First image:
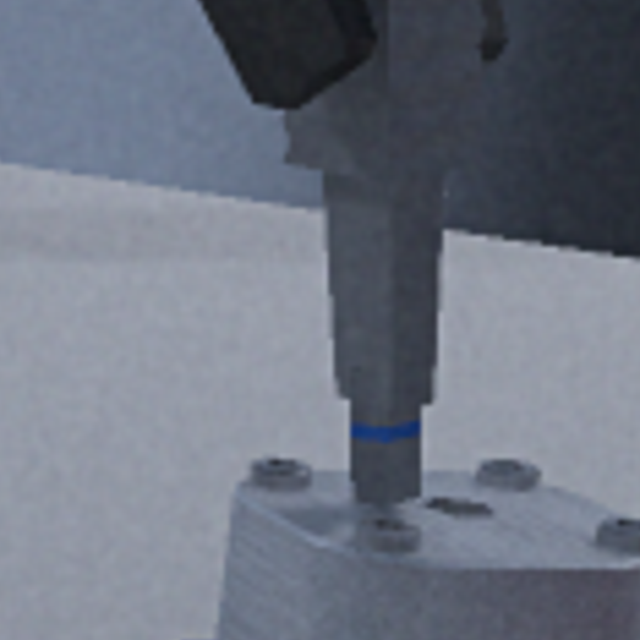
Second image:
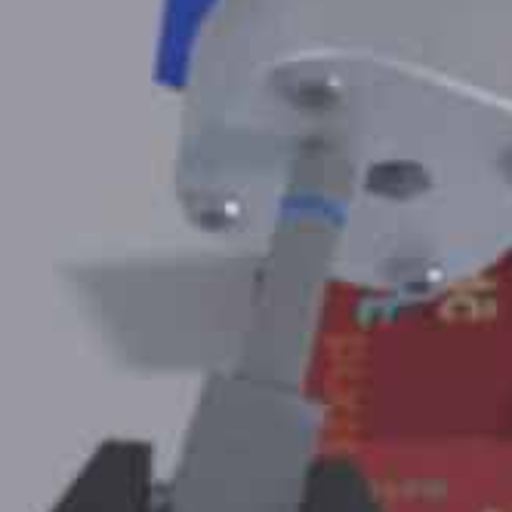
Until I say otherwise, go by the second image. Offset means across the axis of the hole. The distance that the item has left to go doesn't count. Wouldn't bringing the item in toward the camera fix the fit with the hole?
No

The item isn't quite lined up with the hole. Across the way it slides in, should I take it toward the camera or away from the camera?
away

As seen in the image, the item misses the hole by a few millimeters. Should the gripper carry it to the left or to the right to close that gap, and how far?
To the right, 7 mm

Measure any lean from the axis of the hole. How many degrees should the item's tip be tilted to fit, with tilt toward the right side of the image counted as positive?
-8.3°

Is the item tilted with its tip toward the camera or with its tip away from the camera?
It's tilted 3.6° with its tip away from the camera.

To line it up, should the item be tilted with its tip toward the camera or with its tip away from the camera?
Tilt it 3.6° with its tip toward the camera.

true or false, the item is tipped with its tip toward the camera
false

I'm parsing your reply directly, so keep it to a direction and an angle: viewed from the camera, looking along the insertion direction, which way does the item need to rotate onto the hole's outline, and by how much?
clockwise 14.0°

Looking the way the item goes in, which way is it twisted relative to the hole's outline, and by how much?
Counterclockwise, 14.0°

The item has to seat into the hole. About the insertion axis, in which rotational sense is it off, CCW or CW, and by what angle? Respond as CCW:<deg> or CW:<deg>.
CCW:14.0
